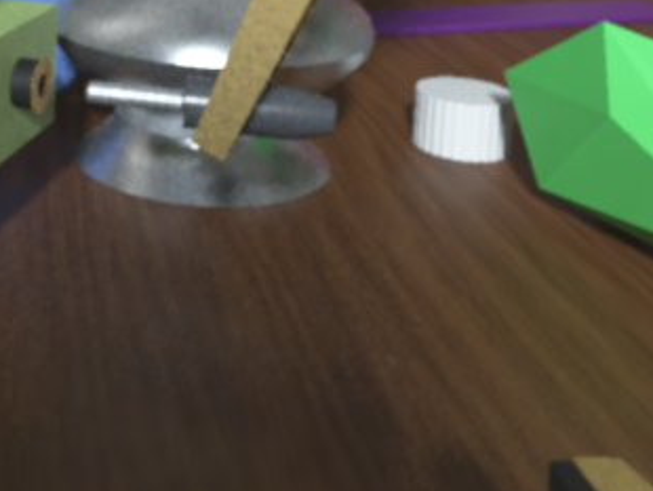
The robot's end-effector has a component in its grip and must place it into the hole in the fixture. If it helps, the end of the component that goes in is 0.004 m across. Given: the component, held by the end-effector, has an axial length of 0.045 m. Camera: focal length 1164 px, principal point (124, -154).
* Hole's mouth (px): (42, 85)
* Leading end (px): (87, 91)
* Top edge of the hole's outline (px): (43, 73)
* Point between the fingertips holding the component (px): (222, 131)
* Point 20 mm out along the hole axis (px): (144, 100)
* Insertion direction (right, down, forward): [-0.95, -0.07, 0.31]
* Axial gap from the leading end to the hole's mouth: 8.9 mm
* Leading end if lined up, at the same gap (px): (87, 91)
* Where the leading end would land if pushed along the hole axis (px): (42, 84)
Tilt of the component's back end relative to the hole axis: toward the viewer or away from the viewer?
Away
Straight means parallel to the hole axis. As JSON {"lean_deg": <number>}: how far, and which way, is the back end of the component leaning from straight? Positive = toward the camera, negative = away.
{"lean_deg": -12}
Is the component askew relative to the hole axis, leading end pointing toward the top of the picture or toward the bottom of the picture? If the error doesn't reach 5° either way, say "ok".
ok
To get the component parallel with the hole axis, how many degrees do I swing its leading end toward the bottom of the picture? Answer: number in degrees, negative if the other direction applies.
-2
